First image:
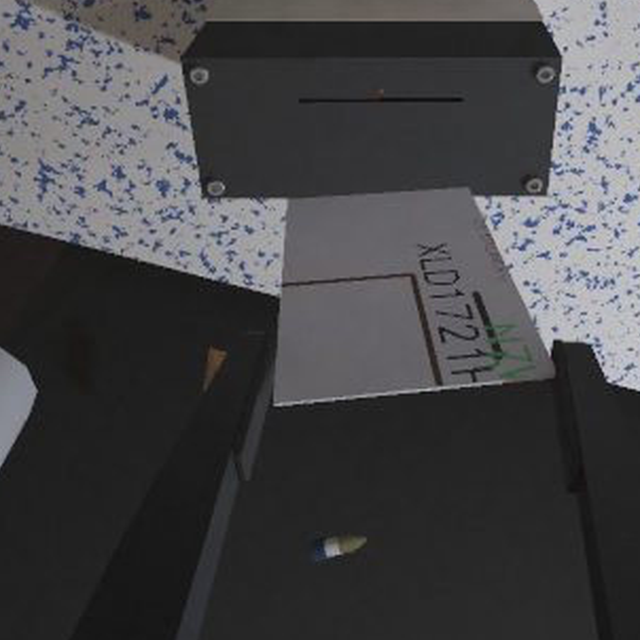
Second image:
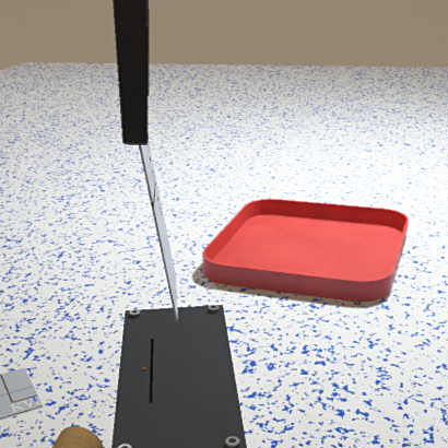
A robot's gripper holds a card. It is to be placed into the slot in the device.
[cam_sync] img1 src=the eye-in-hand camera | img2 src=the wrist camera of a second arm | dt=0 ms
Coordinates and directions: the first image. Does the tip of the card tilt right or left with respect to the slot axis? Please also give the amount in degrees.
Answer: 6° left

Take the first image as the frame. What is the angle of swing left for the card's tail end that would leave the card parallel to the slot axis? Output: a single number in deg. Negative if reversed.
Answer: 6
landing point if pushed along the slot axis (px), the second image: (181, 366)
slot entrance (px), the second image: (151, 368)
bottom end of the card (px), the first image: (379, 194)
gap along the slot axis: 35.9 mm
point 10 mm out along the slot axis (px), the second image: (149, 350)
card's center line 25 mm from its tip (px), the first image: (387, 234)
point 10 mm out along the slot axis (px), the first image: (380, 113)
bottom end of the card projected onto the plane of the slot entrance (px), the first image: (381, 137)

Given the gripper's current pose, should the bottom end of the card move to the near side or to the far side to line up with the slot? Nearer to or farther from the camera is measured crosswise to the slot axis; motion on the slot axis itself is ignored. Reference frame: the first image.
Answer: near side

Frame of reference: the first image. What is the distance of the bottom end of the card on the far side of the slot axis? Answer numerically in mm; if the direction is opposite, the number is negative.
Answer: 14.0
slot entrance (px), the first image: (381, 100)
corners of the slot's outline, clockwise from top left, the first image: (301, 98), (460, 97), (460, 101), (301, 102)
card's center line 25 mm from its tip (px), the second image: (164, 241)
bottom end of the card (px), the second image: (176, 297)

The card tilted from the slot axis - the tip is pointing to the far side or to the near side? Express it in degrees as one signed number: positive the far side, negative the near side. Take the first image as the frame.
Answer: 7

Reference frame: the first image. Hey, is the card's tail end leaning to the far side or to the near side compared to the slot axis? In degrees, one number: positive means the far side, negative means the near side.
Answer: -7

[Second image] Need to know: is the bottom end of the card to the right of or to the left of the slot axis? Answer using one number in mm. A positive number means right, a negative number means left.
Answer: 14.0

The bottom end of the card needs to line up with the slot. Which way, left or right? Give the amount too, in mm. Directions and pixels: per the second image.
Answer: 14.0 mm left
